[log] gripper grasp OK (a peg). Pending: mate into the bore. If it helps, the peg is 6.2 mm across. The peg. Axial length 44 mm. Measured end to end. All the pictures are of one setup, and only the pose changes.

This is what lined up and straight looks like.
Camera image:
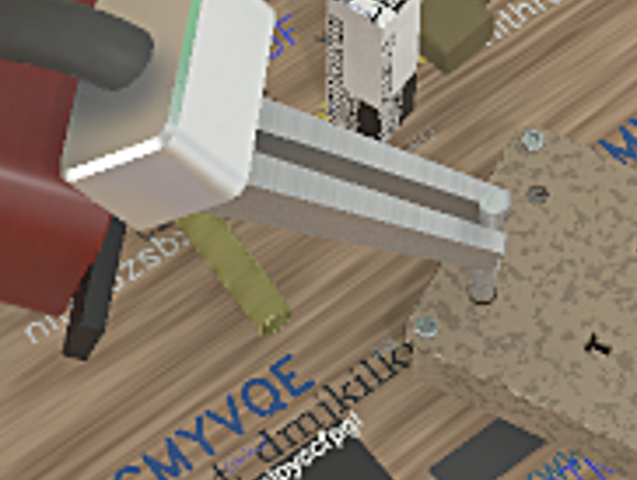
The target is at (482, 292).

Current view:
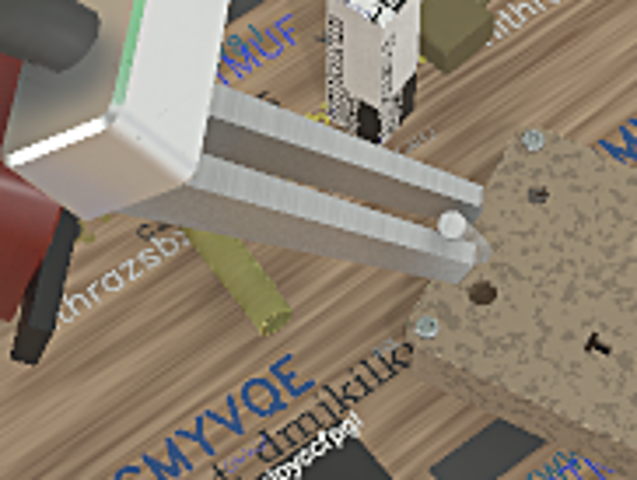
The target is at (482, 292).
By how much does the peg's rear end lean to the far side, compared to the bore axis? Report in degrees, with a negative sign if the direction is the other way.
-23

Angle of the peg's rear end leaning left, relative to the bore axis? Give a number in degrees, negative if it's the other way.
9

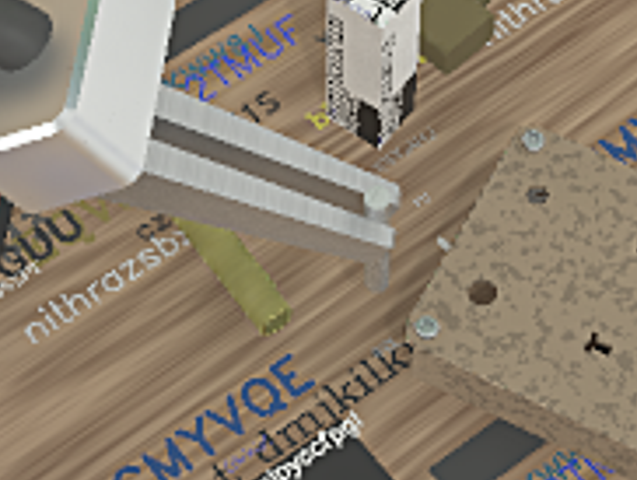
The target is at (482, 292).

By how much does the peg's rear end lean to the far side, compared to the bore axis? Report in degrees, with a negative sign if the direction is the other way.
-2

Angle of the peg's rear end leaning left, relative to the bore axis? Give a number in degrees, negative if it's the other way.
1
